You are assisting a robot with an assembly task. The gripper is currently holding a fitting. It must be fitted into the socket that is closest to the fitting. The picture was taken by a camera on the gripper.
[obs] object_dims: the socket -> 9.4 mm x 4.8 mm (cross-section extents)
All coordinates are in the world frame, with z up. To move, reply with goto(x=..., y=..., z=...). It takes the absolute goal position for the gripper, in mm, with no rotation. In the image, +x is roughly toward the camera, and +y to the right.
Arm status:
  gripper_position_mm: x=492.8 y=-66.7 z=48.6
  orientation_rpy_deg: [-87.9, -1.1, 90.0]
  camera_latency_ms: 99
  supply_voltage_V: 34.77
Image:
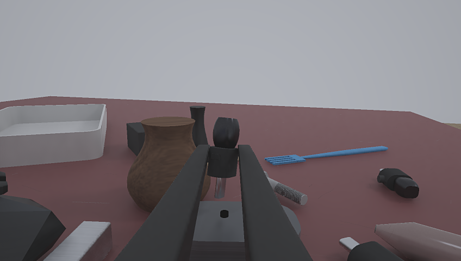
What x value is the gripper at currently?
492.8 mm

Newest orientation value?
[-87.9, -1.1, 90.0]
